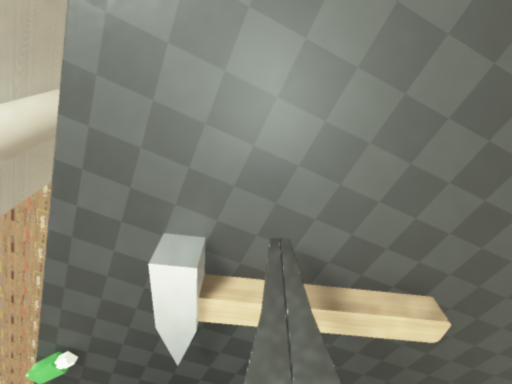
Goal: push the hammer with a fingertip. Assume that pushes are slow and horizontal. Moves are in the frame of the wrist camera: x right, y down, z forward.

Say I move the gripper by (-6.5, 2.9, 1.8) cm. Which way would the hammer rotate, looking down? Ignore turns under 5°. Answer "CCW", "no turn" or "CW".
CCW
